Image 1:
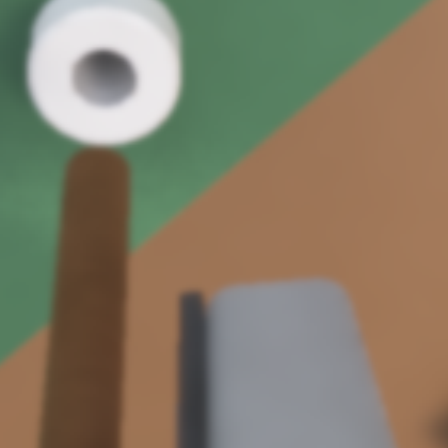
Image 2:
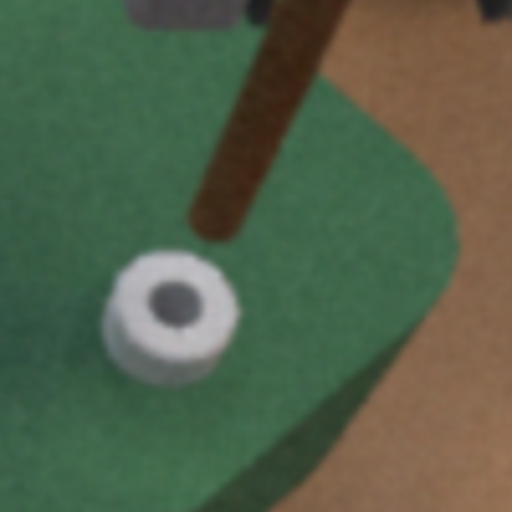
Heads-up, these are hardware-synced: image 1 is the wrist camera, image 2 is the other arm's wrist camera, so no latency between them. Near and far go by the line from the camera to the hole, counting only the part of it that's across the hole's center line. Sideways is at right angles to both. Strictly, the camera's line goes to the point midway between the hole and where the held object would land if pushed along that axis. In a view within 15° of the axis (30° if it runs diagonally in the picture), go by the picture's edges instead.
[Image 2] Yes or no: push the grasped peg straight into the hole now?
Yes. It's lined up and straight, so guide it straight in.
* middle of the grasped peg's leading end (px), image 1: [98, 173]
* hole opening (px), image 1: [103, 79]
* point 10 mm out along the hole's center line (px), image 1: [99, 148]
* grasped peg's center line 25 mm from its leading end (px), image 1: [83, 396]
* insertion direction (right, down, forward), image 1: [-0.05, -0.51, 0.86]
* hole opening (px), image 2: [175, 304]
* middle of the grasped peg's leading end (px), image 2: [213, 222]
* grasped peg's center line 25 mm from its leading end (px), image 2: [302, 26]
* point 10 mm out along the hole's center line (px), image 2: [203, 243]
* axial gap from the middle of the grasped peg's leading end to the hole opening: 13 mm
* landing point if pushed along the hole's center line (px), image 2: [176, 304]
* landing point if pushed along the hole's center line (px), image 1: [104, 79]
